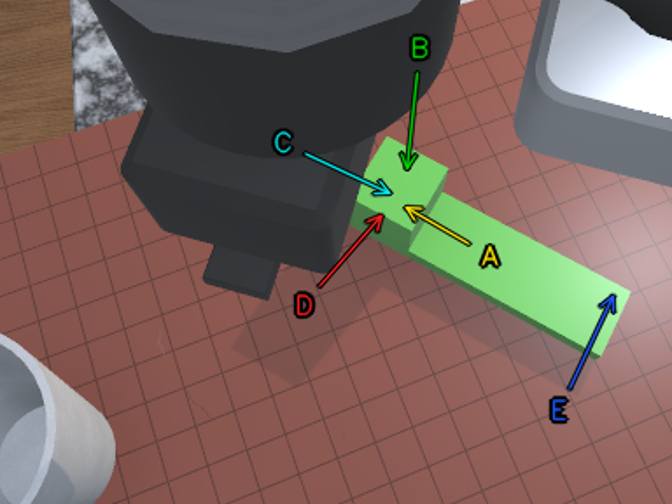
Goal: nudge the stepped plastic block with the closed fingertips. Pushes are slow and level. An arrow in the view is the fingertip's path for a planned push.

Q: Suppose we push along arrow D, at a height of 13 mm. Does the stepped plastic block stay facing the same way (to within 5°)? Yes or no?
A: No
